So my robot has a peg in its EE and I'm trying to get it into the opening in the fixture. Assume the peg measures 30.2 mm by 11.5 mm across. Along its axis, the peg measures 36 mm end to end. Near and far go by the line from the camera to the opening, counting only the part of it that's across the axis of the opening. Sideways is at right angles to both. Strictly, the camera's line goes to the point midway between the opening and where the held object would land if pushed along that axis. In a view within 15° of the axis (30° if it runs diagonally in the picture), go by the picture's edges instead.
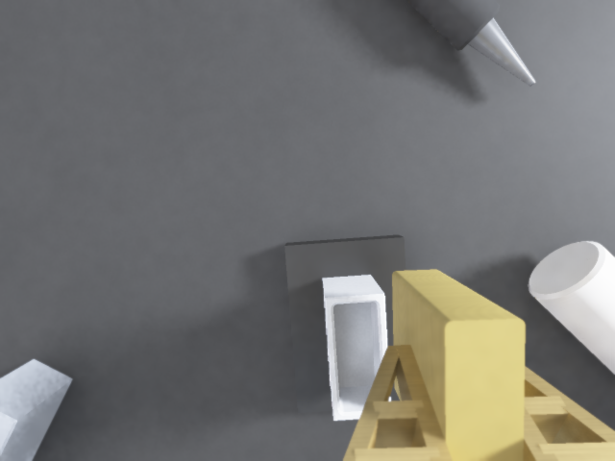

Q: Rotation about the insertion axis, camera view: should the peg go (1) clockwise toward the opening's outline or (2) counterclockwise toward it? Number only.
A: 2
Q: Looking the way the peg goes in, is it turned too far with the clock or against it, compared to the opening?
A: With it
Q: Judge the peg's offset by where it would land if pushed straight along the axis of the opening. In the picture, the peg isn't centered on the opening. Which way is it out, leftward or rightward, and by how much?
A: Rightward, 16 mm
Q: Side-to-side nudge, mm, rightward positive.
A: -16 mm
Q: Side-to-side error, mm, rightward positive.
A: 16 mm
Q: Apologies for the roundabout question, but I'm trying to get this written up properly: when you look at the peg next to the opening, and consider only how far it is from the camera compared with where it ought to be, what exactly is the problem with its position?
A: It's too close to the camera
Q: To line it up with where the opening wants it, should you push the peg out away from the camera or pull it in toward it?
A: Push out
